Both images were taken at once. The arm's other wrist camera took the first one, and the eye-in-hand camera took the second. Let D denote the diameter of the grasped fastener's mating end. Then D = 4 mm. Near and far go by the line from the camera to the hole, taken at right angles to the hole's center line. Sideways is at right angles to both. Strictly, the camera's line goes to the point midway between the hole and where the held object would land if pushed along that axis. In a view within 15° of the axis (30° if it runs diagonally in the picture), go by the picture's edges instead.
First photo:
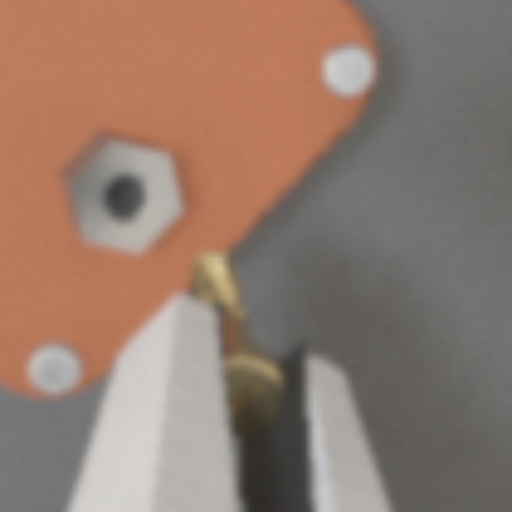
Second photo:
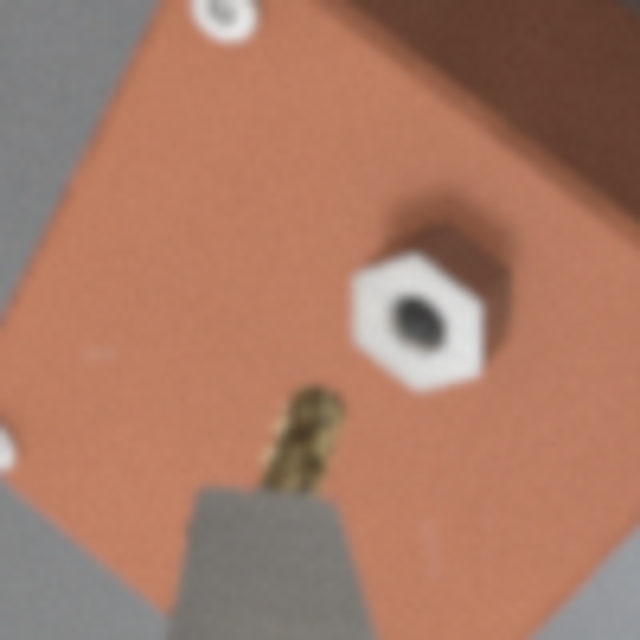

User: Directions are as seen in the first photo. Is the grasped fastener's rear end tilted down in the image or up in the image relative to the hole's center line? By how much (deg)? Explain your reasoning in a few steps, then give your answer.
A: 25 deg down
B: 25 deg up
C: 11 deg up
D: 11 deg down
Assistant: Tip at [213, 269]
20 mm back along its center line: [235, 391]
If it were straight, that would be at [288, 344]
The difference has a component of 45.6 px down in the image
At about 11.98 px/mm, that's 45.6 / 11.98 = 3.8 mm
Its rear end leans asin(3.8 / 20) = 11° that way, so its tip points up in the image
So: D

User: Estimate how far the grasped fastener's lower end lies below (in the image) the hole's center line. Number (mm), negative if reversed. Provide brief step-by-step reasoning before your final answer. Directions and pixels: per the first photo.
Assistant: Tip at [213, 269], hole at [126, 198]
Gap along the axis ≈ 17.4 mm
Pushed straight in, it lands at [163, 218]
Its miss has a component of 23.0 px down in the image
Scale that way ≈ 9.74 px/mm
Offset = 23.0 / 9.74 = 2.4 mm
So: 2.4

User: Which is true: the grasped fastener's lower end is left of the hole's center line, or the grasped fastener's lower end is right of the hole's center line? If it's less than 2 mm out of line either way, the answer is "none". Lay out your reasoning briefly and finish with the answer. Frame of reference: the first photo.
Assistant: Tip at [213, 269], hole at [126, 198]
Gap along the axis ≈ 17.4 mm
Pushed straight in, it lands at [163, 218]
Its miss has a component of 36.4 px right
Scale that way ≈ 9.77 px/mm
Offset = 36.4 / 9.77 = 3.7 mm
So: Right

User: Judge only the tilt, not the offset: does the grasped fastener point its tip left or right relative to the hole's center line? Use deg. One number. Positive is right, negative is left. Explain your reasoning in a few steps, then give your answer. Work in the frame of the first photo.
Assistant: Tip at [213, 269]
20 mm back along its center line: [235, 391]
If it were straight, that would be at [288, 344]
The difference has a component of 48.6 px left
At about 12.29 px/mm, that's 48.6 / 12.29 = 4.0 mm
Its rear end leans asin(4.0 / 20) = 12° that way, so its tip points right
So: 12

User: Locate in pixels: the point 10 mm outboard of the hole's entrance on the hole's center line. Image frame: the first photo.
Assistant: [152, 225]

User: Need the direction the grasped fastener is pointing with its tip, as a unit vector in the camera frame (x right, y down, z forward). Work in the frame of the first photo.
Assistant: [-0.07, -0.28, 0.96]

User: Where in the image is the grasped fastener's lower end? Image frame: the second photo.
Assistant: [318, 404]

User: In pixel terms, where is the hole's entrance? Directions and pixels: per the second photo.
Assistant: [416, 324]

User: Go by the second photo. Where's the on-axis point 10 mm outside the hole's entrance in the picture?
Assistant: [355, 394]

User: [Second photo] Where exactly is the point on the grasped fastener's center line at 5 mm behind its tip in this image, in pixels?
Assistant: [300, 456]

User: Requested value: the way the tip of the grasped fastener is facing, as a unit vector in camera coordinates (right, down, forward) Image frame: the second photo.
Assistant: [0.29, -0.53, 0.80]

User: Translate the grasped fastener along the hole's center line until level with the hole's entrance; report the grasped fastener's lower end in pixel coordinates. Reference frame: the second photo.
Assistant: [430, 279]
